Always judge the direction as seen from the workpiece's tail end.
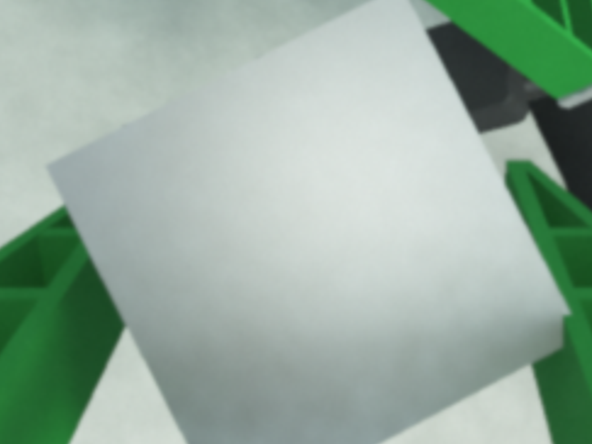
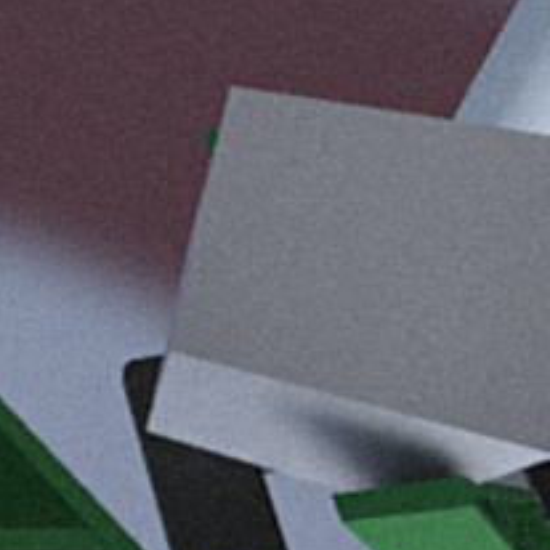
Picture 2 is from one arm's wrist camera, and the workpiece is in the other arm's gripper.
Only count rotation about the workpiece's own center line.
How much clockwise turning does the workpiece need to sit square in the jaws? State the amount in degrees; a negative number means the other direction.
27
